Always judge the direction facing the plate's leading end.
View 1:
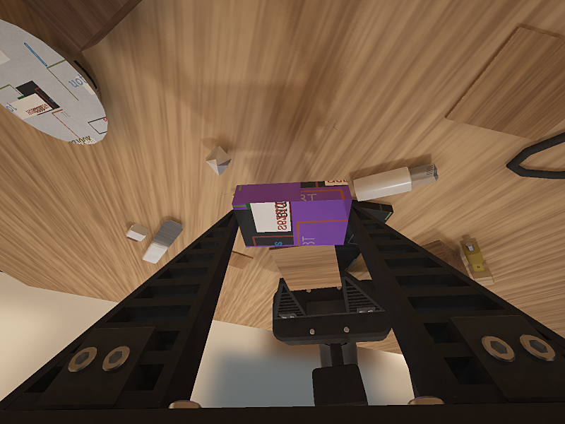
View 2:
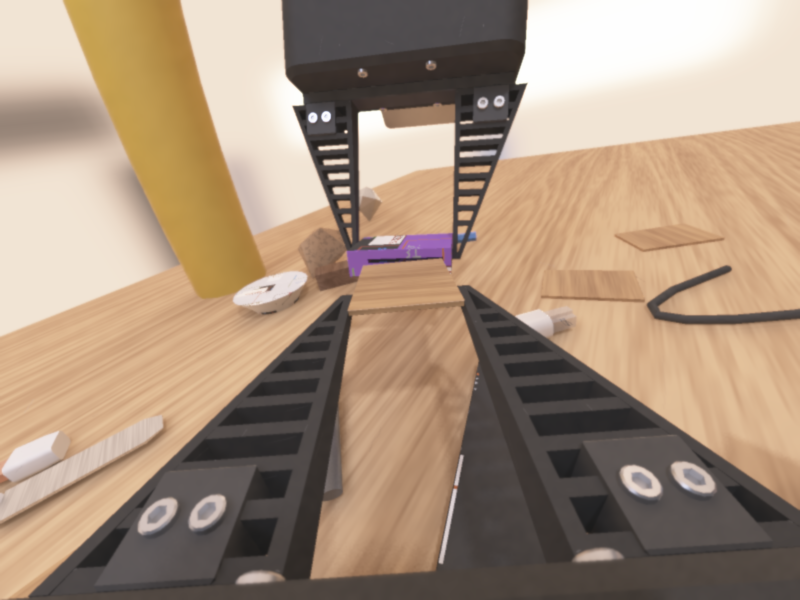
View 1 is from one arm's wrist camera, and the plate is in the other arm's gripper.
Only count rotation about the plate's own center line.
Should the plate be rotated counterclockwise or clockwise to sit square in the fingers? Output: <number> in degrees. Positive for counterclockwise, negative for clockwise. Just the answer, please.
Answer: 0
